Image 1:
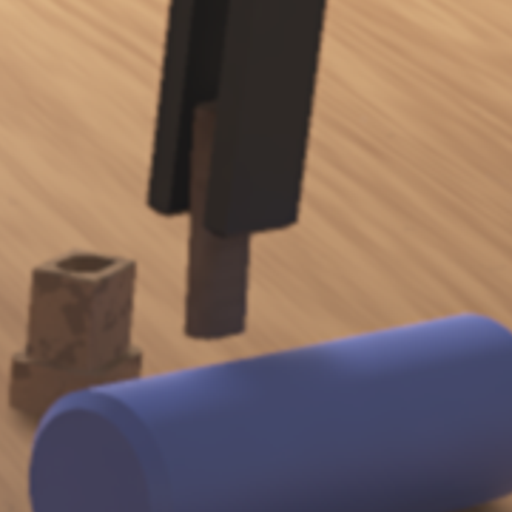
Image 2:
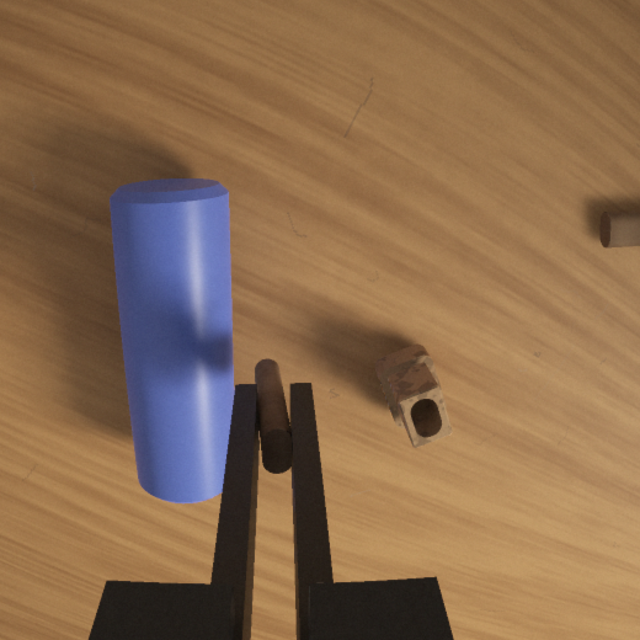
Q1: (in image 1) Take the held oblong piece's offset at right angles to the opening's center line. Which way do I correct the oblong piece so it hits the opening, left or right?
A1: left

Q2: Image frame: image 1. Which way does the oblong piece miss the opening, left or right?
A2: right

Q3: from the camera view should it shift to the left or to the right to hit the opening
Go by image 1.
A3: to the left

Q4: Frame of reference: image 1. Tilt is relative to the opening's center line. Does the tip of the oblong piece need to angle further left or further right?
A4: Further left

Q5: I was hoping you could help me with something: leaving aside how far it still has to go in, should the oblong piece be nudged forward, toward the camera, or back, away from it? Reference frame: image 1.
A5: back

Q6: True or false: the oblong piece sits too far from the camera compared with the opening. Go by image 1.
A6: False

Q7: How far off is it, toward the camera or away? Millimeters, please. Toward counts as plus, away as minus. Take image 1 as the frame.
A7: +36 mm
